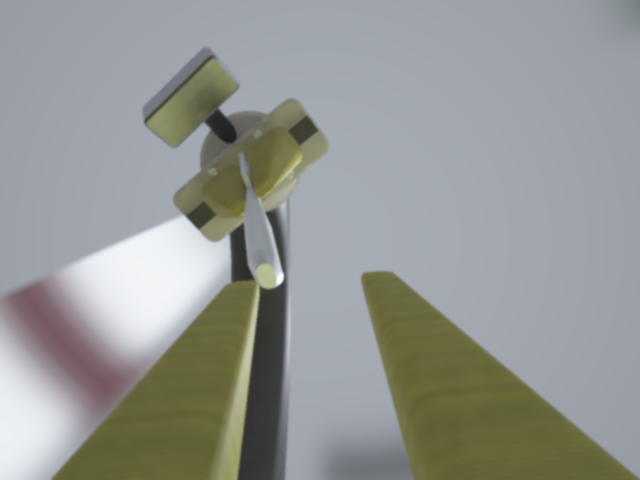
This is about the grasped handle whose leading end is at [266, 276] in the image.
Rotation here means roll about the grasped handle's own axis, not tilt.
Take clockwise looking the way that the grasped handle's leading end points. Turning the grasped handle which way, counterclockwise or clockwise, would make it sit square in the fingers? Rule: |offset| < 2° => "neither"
Clockwise
